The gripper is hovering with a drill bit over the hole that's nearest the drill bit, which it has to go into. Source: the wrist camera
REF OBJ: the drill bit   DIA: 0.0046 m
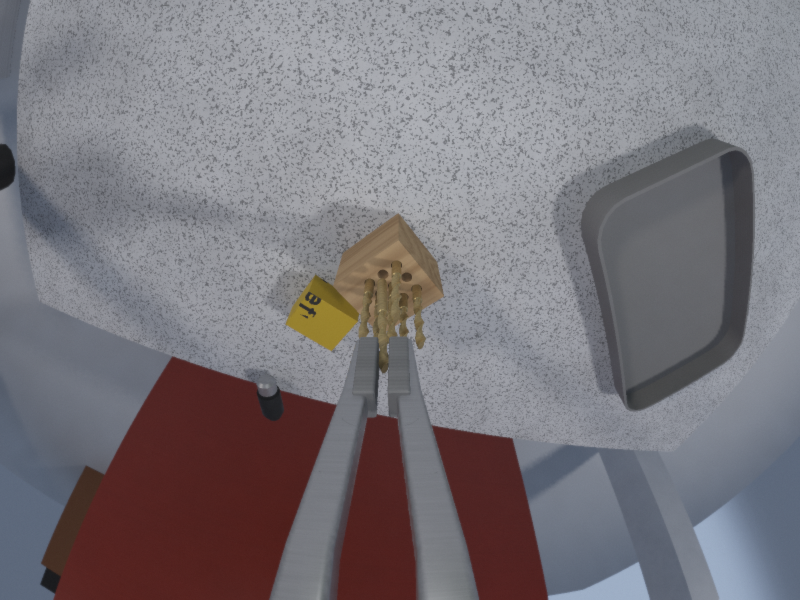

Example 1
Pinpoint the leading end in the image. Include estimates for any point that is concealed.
[381, 282]
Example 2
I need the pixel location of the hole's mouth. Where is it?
[382, 274]
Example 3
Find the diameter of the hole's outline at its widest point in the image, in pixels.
11
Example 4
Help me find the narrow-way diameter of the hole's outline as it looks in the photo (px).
10
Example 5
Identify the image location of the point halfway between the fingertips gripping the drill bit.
[384, 349]
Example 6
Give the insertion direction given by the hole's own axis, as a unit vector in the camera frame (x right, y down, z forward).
[-0.01, -0.54, 0.84]
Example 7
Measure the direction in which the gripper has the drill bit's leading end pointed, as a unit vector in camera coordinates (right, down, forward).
[-0.06, -0.53, 0.84]
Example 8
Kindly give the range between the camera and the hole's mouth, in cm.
18.4 cm
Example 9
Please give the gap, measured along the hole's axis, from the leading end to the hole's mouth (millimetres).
9.8
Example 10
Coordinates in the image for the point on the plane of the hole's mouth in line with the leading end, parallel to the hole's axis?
[382, 272]
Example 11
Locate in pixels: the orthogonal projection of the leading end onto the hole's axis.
[382, 284]
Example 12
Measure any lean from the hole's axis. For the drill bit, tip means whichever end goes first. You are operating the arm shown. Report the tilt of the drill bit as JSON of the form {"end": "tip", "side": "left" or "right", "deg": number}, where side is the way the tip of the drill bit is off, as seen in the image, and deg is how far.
{"end": "tip", "side": "left", "deg": 3}
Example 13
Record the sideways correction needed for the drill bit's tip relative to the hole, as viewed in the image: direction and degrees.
Right, 3°
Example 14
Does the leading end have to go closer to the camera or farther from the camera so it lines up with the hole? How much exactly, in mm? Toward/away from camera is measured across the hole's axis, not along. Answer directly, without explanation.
1.1 mm farther
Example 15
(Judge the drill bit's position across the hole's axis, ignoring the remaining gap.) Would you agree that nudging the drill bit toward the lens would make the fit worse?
Yes
